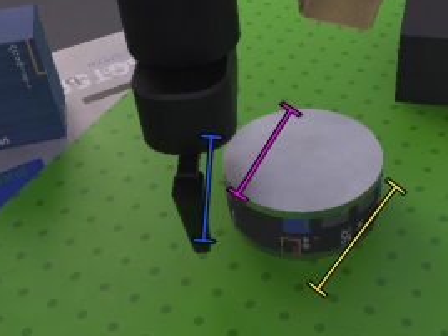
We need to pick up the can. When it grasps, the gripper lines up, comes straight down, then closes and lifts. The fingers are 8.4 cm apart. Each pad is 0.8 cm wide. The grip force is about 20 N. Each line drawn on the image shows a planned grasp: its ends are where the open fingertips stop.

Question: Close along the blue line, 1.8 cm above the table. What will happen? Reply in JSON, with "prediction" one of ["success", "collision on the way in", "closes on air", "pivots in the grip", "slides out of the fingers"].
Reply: {"prediction": "closes on air"}
